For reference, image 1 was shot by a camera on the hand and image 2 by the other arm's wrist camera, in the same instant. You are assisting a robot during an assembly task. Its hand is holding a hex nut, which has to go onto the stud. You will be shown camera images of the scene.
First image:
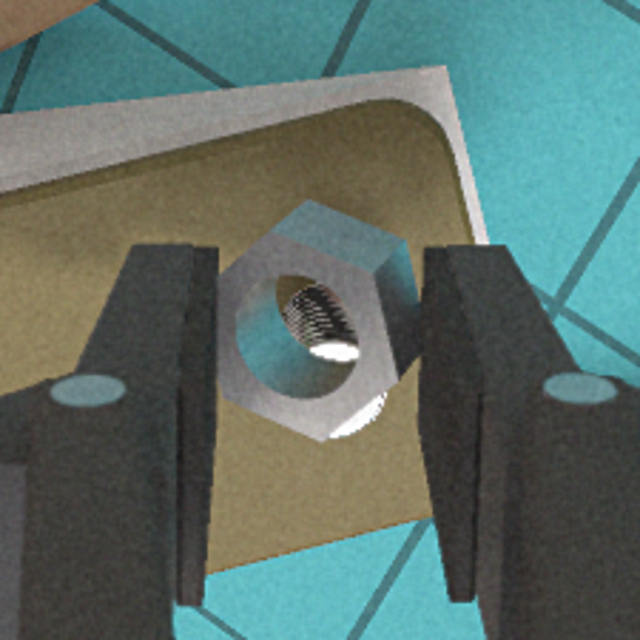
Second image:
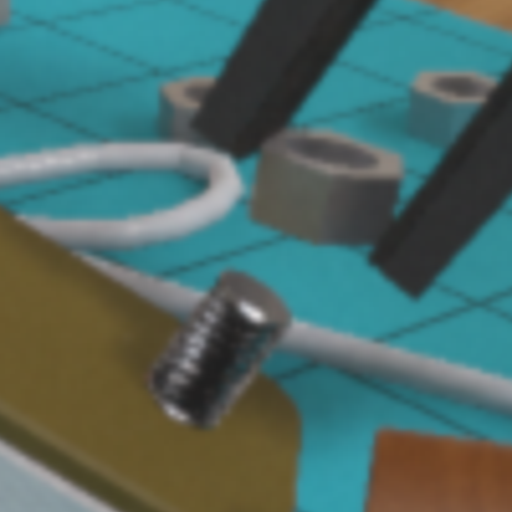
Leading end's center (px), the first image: [333, 299]
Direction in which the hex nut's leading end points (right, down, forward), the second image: [-0.20, 0.94, 0.28]
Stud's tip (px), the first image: [332, 390]
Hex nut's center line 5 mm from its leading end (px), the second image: [326, 181]
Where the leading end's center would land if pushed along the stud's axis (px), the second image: [282, 270]
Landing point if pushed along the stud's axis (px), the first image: [331, 270]
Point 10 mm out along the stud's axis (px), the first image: [336, 439]
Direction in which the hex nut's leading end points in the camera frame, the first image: [0.31, -0.20, 0.93]
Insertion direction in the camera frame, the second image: [-0.56, 0.77, 0.32]
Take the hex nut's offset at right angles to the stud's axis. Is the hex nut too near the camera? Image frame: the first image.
Yes
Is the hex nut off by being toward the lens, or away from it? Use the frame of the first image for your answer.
Toward the lens, 11.6 mm.
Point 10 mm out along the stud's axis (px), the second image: [308, 227]
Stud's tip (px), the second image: [257, 296]
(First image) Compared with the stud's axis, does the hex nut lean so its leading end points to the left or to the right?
Right
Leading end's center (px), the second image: [317, 223]
